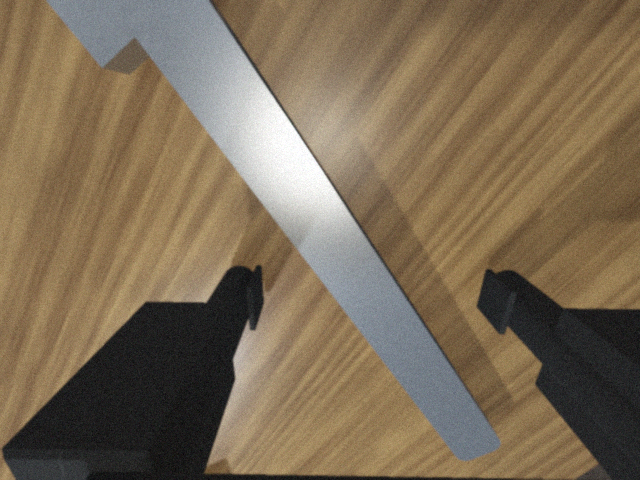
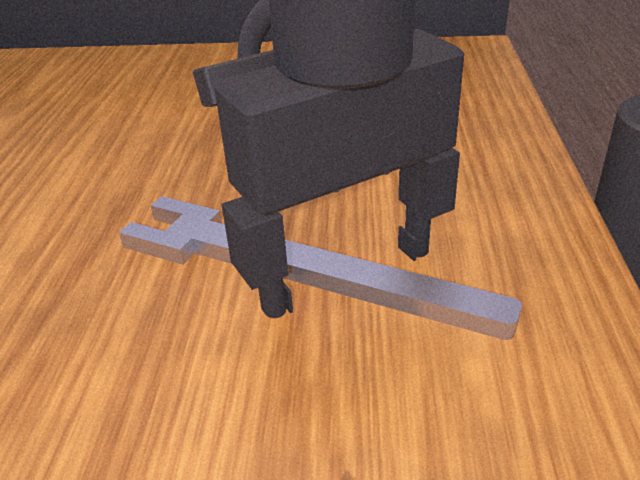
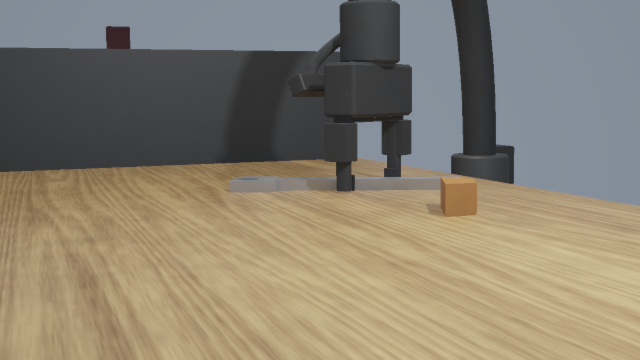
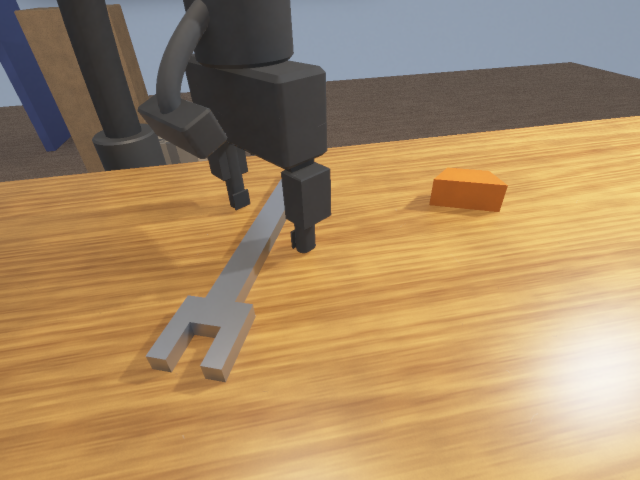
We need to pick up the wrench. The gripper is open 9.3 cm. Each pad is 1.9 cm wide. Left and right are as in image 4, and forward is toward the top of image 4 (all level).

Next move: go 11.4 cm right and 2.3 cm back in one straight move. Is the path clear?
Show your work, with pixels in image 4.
Path of the gripper's tip: (269, 224) to (386, 234)
Height above the table: 0.3 cm to 0.3 cm
After 2.4 cm, a finger hits the wrench at (269, 197).
Answer: No
